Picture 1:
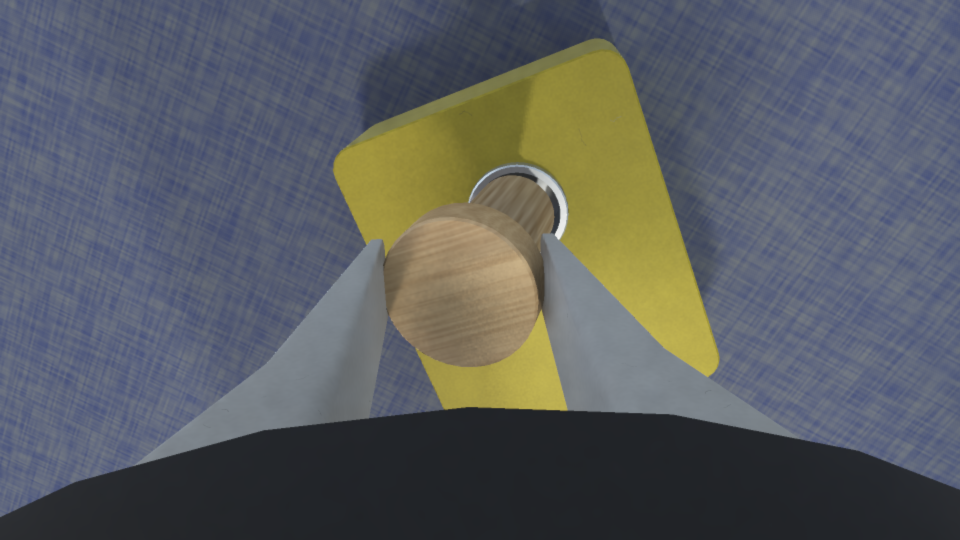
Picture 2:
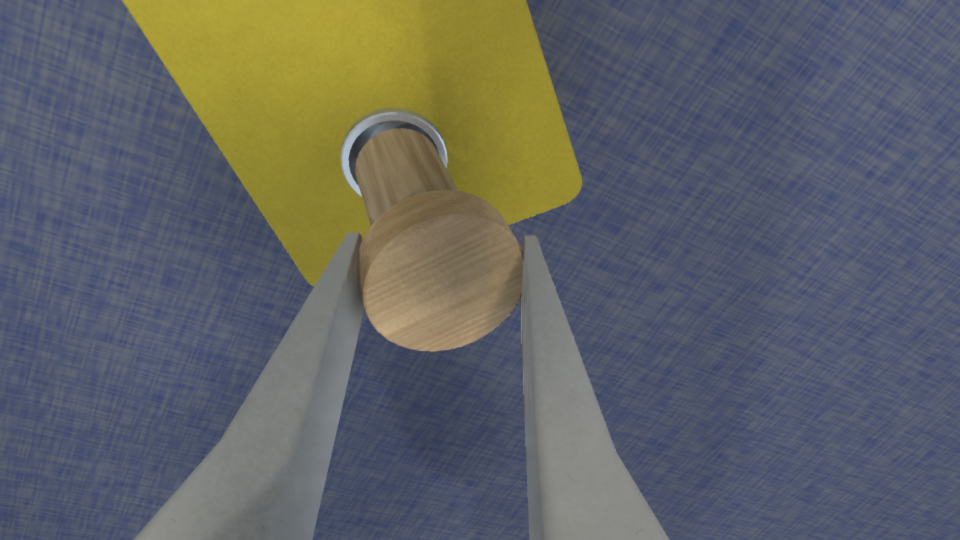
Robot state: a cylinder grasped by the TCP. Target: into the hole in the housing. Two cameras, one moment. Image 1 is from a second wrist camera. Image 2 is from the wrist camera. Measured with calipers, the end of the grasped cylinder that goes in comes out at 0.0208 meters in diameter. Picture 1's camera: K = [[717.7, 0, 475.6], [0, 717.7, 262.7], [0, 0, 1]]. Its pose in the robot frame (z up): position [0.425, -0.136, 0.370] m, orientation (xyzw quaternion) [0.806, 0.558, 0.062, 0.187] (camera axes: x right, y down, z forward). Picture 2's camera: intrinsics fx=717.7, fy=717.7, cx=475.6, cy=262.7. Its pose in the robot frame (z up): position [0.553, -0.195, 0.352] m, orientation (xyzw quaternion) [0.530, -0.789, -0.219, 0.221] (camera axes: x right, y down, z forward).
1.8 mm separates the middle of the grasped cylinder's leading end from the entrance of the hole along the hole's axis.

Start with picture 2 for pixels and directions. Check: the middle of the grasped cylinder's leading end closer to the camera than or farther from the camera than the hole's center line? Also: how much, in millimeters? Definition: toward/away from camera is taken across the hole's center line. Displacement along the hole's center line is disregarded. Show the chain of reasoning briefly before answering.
Picture 2: tip at (397,167), hole at (394,162)
Picture 1: tip at (514,214), hole at (517,214)
Let g be the gap along the axis, d the offset away from picture 2's camera, and s the offset to the right in picture 2
s ≈ 0.7 mm
In picture 2 it looks 1.3 mm out along the axis: 0.46 g + 0.89 d = 1.3
In picture 1 it looks 0.2 mm out along the axis: 0.31 g - 0.94 d + 0.16 s = 0.2
Solving: g = 1.8 mm, d = 0.5 mm
Answer: 0.5 mm farther

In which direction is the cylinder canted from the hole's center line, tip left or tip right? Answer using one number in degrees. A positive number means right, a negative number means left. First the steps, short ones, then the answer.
Tip at (397,167)
50 mm back along its center line: (446,286)
If it were straight, that would be at (405,292)
The difference has a component of 41.9 px right
At about 5.27 px/mm, that's 41.9 / 5.27 = 8.0 mm
Its tail end leans asin(8.0 / 50) = 9° that way, so its tip points left
Answer: -9

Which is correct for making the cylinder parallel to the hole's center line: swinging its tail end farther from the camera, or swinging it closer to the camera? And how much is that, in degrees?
1° farther
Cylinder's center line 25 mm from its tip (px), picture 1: (489,249)
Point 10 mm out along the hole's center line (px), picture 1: (515,227)
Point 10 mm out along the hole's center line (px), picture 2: (395,182)
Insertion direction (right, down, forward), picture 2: [-0.12, -0.58, 0.81]
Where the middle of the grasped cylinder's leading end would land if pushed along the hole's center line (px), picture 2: (397,164)
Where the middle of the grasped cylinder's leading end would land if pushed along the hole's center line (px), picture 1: (514,212)
